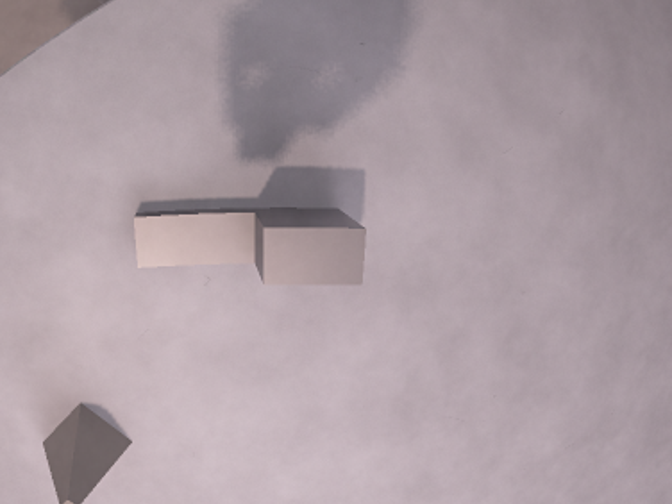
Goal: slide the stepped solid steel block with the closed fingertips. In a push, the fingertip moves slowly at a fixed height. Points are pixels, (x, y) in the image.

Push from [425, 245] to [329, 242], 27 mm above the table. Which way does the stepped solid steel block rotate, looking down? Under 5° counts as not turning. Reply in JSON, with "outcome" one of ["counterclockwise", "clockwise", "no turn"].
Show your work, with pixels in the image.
In the image, it goes mostly left.
The center of mass is at [275, 241].
The push's line passes through the center of mass.
Pushing left, through the center of mass, slides it with almost no turn.
Answer: {"outcome": "no turn"}
